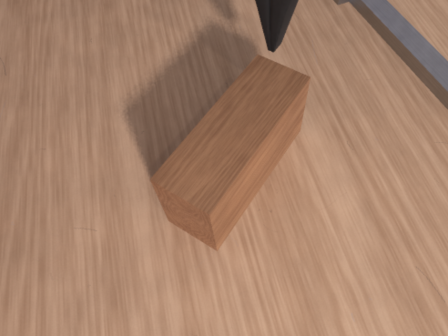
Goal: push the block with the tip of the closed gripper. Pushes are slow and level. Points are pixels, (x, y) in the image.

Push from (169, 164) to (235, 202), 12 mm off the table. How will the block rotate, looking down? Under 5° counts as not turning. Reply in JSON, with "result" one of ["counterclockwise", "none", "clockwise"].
{"result": "counterclockwise"}
